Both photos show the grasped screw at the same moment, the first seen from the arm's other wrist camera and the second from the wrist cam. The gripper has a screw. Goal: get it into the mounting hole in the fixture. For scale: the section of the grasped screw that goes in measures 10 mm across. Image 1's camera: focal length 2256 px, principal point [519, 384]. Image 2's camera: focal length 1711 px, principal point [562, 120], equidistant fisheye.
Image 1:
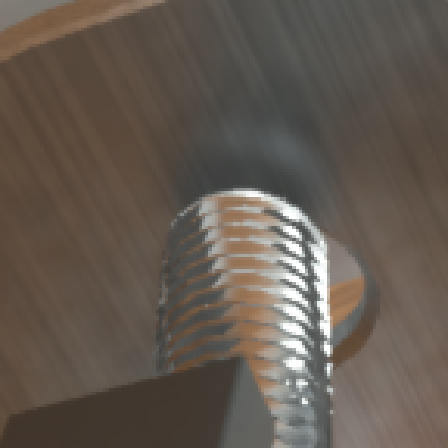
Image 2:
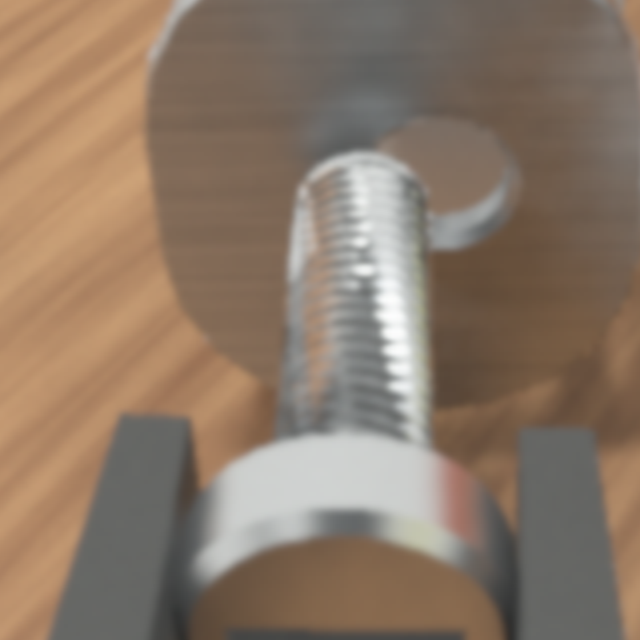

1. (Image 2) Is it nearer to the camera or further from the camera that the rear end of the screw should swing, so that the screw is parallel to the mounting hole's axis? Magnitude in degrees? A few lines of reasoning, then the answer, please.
Tip at [363, 206]
30 mm back along its center line: [351, 491]
If it were straight, that would be at [352, 506]
The difference has a component of 14.6 px nearer to the camera
At about 11.54 px/mm, that's 14.6 / 11.54 = 1.3 mm
Its rear end leans asin(1.3 / 30) = 2° that way, so its tip points further from the camera
Final answer: Further, 2 deg
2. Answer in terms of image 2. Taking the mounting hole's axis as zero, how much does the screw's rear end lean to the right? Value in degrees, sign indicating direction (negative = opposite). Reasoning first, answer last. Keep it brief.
Tip at [363, 206]
30 mm back along its center line: [351, 491]
If it were straight, that would be at [352, 506]
The difference has a component of 0.7 px to the left
At about 16.82 px/mm, that's 0.7 / 16.82 = 0.0 mm
Its rear end leans asin(0.0 / 30) = 0° that way
Final answer: 0
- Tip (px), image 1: [244, 255]
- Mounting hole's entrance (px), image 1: [281, 301]
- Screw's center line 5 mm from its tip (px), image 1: [243, 304]
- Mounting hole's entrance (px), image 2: [439, 184]
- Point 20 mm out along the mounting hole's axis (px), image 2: [442, 364]
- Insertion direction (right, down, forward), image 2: [-0.07, -0.56, 0.83]
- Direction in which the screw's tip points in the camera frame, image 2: [-0.07, -0.52, 0.85]
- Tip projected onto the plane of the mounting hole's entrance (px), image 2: [364, 185]
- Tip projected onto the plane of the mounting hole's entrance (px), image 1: [246, 231]
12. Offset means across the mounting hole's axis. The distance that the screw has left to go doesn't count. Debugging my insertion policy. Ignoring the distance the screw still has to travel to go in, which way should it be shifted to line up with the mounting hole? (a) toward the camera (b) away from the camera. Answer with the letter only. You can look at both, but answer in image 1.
b
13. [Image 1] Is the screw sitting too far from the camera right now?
No
